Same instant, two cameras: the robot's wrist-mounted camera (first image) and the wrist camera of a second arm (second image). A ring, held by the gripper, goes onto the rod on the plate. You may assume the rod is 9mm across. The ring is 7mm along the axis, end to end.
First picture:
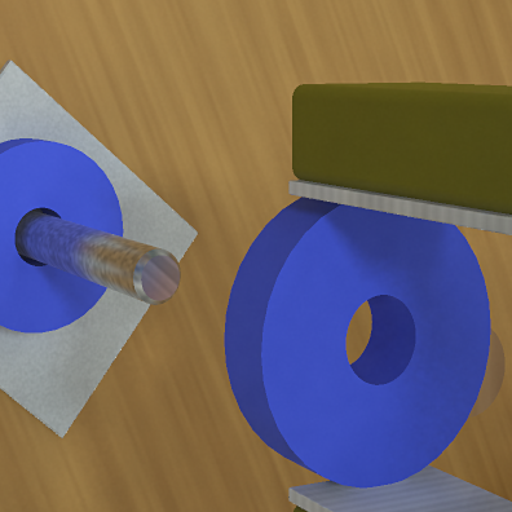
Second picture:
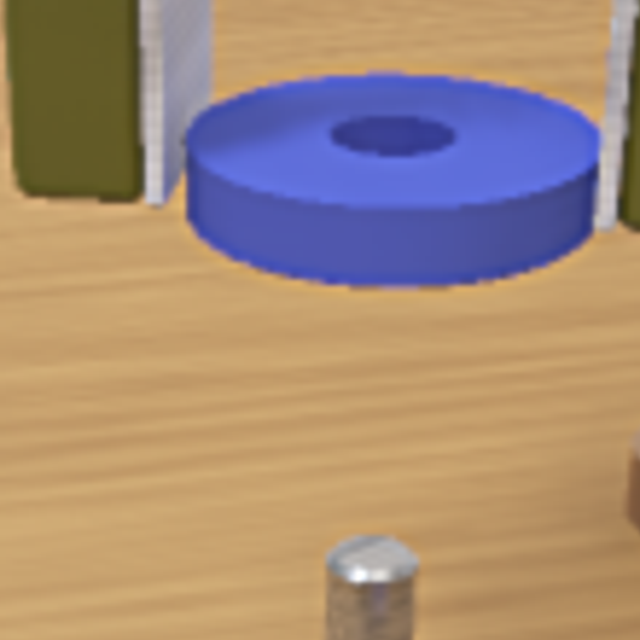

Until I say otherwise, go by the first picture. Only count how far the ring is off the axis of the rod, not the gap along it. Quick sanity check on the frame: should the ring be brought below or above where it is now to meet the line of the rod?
Below
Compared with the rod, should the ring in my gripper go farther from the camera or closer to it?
It should go closer to the camera.
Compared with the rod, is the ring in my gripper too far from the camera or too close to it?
It's too far from the camera.
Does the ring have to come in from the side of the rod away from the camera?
Yes
